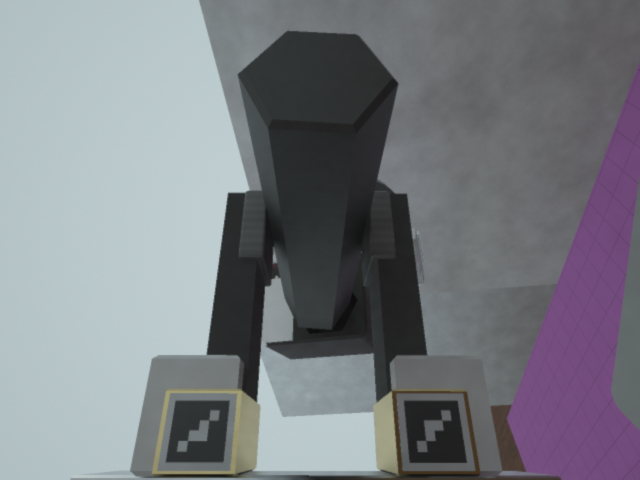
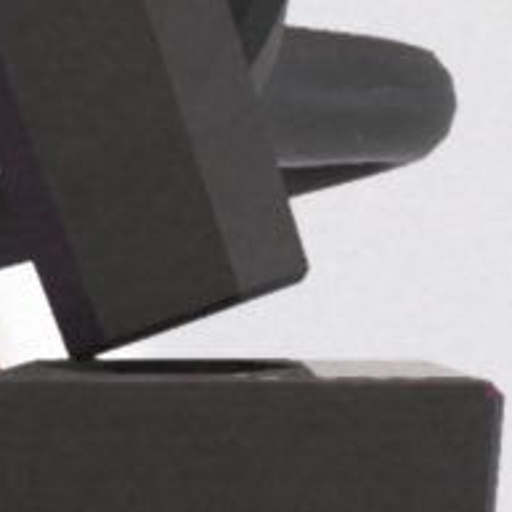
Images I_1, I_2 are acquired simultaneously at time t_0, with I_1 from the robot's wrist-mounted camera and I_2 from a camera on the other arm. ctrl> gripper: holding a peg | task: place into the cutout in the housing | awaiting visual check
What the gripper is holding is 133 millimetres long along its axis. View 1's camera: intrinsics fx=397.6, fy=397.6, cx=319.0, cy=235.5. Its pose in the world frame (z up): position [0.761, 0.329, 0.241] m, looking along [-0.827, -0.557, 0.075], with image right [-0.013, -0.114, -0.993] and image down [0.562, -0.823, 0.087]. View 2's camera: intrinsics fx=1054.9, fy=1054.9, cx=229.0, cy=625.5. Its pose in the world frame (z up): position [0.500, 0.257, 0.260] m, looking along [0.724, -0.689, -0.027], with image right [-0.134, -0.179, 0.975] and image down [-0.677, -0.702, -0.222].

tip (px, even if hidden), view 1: x=317, y=301
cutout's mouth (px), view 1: x=325, y=303
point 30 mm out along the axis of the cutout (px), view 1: x=303, y=281
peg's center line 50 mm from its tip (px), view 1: x=317, y=257
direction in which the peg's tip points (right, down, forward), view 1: [-0.01, 0.48, 0.88]
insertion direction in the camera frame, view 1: [0.33, 0.46, 0.83]
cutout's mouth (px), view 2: x=168, y=365
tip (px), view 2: x=189, y=323
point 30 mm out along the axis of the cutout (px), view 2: x=165, y=96
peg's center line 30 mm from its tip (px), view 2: x=100, y=65
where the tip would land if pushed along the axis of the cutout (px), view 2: x=189, y=365
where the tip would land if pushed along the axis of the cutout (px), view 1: x=320, y=304
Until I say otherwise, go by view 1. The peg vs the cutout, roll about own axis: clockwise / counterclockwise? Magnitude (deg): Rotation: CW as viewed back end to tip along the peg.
clockwise, 4°
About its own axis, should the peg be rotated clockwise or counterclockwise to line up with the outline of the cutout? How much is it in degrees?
counterclockwise, 4°
